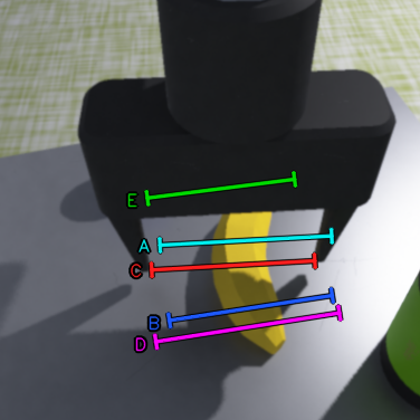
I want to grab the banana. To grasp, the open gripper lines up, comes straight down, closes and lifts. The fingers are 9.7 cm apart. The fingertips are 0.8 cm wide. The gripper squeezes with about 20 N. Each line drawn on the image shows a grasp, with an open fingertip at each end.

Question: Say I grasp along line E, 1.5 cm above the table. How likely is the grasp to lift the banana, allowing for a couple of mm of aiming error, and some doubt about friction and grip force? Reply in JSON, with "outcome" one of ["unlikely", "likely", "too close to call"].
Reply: {"outcome": "unlikely"}
